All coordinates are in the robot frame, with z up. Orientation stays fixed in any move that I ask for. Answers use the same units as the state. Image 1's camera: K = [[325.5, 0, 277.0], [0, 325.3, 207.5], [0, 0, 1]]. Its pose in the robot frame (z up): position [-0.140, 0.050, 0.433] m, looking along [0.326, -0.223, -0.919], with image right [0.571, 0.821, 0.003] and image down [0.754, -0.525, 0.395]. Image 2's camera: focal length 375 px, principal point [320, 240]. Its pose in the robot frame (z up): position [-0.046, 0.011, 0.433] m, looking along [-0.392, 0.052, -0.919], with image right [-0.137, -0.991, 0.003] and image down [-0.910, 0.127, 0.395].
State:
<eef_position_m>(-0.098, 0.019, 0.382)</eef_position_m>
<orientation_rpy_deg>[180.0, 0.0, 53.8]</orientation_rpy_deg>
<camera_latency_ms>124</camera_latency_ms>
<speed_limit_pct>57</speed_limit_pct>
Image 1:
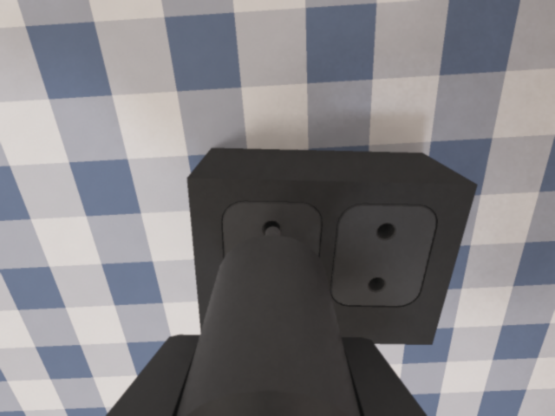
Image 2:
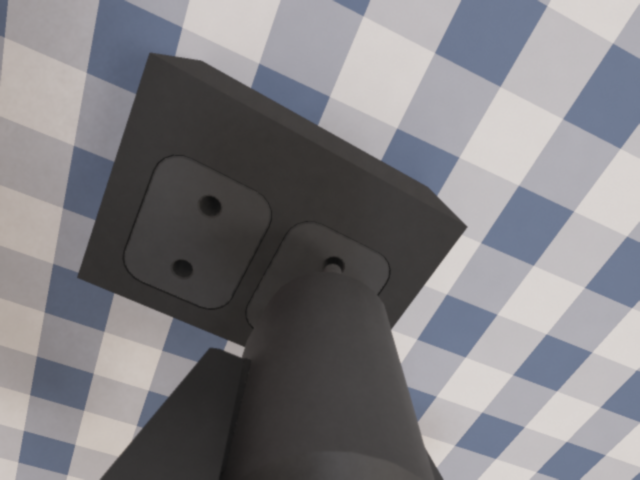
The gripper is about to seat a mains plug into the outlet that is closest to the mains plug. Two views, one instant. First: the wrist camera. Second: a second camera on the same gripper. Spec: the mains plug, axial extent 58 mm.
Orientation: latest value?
[180.0, 0.0, 53.8]
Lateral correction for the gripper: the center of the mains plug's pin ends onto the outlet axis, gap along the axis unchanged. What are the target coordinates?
(-0.098, 0.019, 0.382)
